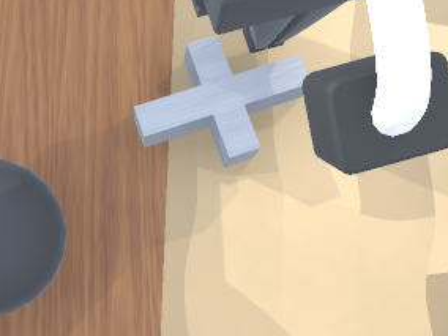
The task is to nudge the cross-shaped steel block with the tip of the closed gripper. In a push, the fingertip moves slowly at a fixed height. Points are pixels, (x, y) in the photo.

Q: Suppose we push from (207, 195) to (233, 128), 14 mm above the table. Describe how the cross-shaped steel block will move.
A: It slides, and turns counterclockwise by about 25° (seen from above).
